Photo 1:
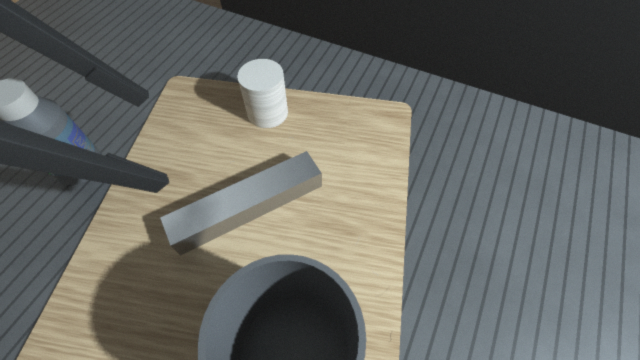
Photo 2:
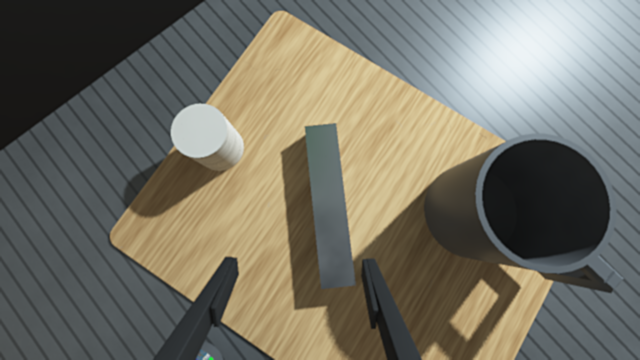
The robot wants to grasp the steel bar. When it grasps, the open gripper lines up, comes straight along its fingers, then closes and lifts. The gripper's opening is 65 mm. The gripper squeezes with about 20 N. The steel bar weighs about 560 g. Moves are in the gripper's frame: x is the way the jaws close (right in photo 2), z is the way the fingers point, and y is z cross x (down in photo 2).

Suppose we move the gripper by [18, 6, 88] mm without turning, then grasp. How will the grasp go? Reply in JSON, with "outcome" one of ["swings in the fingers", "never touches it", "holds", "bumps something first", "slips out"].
{"outcome": "holds"}
